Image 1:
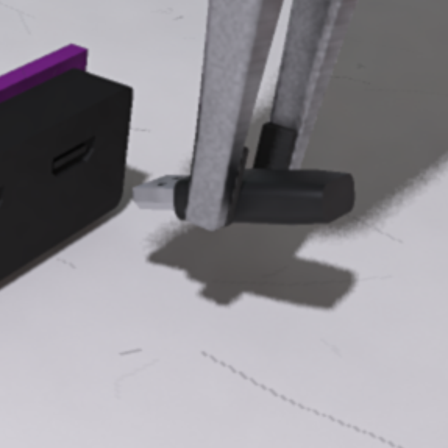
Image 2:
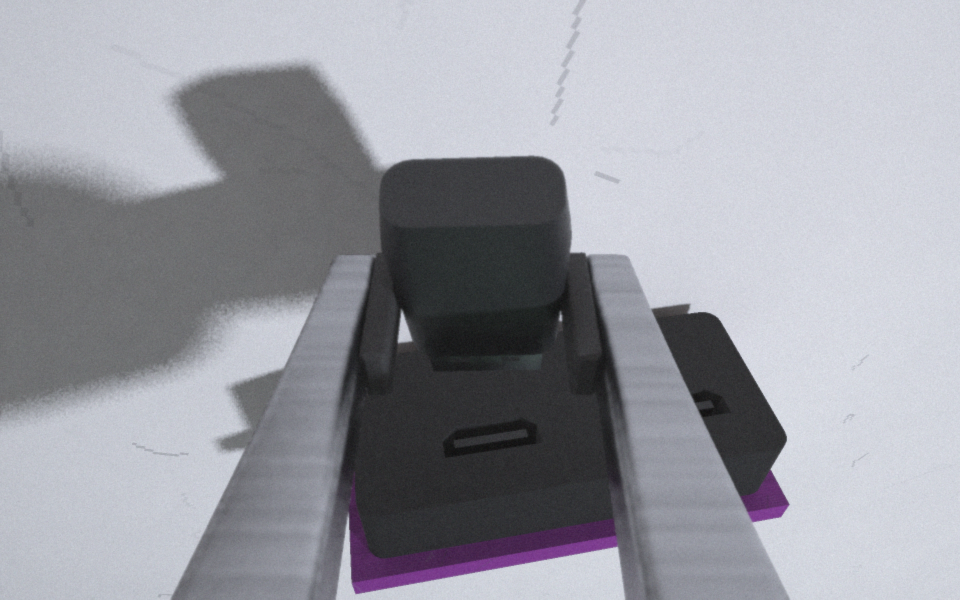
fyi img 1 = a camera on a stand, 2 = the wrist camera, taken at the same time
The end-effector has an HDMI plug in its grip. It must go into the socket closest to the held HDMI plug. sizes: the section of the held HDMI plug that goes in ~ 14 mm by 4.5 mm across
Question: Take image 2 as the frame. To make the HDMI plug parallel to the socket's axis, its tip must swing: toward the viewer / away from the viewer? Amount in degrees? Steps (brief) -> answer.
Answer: If it were straight, the HDMI plug would be seen about 39° from end-on
It's seen about 22° from end-on
Its back end leans 39 - 22 = 17° toward the viewer, so its tip points away from the viewer
=> 17 degrees toward

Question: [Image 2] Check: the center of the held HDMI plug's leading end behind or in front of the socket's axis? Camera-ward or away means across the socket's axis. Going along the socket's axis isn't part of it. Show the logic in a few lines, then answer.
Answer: Image 2: tip at [486, 355], socket at [490, 435]
Image 1: tip at [150, 192], socket at [73, 158]
Let g be the gap along the axis, d the offset away from image 2's camera, and s the offset to the right in image 2
s ≈ -0.7 mm
In image 2 it looks 10.4 mm out along the axis: 0.54 g + 0.84 d + 0.01 s = 10.4
In image 1 it looks 15.9 mm out along the axis: 0.87 g + 0.16 d - 0.46 s = 15.9
Solving: g = 17.7 mm, d = 1.0 mm
=> behind

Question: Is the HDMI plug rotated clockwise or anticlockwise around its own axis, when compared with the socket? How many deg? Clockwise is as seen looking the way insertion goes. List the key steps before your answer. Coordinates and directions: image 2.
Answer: Across its tip, its midline runs from [434, 356] to [539, 354]
Matched to the socket, that would run from [434, 365] to [538, 345]
So it's rolled about 10° clockwise
=> 10 degrees clockwise
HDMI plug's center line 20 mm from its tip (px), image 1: [248, 195]
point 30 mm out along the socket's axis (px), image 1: [206, 209]
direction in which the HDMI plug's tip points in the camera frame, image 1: [-0.80, 0.00, 0.59]
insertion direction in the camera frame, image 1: [-0.77, -0.31, 0.56]
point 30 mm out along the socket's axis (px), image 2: [492, 296]
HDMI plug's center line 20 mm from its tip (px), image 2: [480, 285]
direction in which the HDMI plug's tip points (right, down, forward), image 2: [0.04, 0.45, 0.89]
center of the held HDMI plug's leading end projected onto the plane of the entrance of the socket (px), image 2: [486, 429]
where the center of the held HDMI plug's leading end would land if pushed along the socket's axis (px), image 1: [74, 162]

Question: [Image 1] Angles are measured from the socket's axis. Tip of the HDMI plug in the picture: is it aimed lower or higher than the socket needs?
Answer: lower
